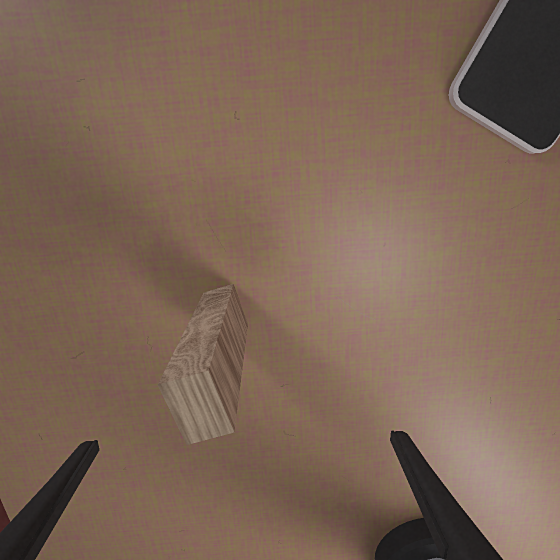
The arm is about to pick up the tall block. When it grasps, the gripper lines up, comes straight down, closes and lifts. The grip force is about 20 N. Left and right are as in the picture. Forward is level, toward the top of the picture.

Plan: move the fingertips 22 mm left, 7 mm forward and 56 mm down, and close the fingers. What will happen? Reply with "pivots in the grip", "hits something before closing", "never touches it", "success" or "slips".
success

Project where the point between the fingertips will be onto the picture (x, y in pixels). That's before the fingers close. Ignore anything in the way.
(209, 346)

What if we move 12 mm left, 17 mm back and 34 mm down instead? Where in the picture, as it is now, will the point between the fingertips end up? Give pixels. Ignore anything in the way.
(226, 414)

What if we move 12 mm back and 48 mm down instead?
(252, 386)
